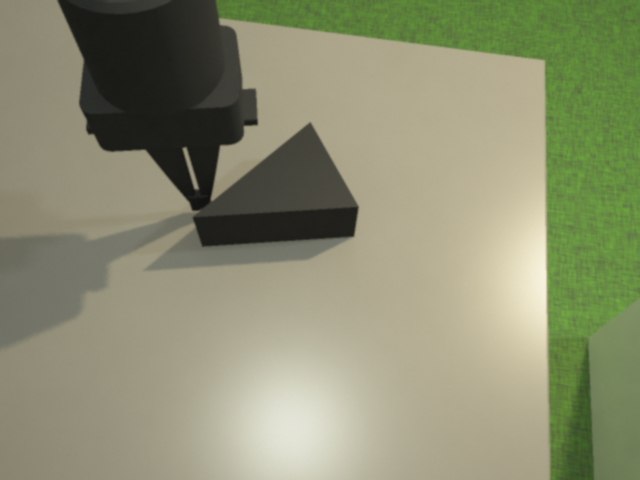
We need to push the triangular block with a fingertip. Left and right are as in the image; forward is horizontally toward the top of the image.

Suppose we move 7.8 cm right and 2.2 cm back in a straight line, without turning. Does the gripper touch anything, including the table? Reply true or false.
true
